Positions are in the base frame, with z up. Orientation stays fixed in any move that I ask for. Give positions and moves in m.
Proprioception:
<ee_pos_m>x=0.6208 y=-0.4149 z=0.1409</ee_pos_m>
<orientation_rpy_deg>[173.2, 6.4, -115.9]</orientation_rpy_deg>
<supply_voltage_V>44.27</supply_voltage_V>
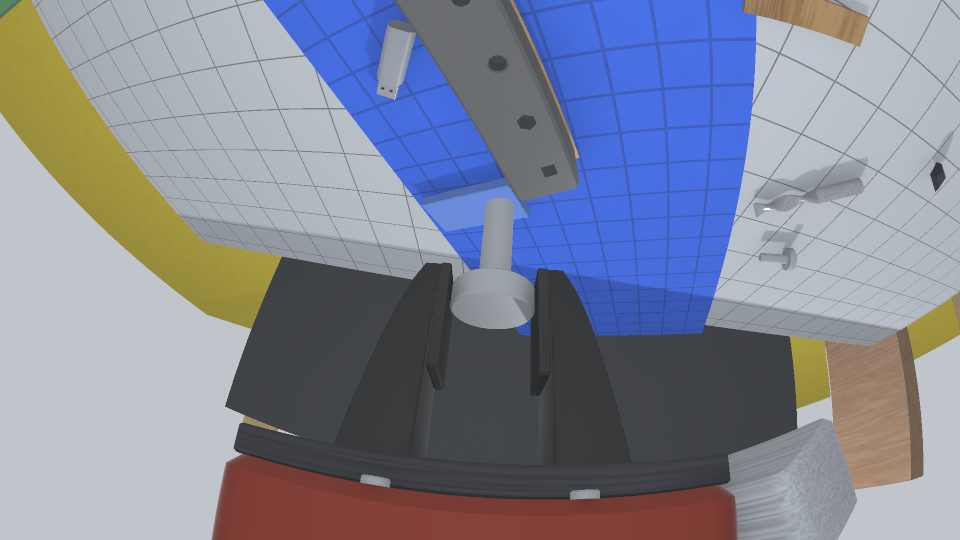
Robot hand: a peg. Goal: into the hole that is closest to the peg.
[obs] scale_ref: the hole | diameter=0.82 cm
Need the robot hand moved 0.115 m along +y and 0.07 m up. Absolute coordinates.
x=0.6208 y=-0.2999 z=0.2109
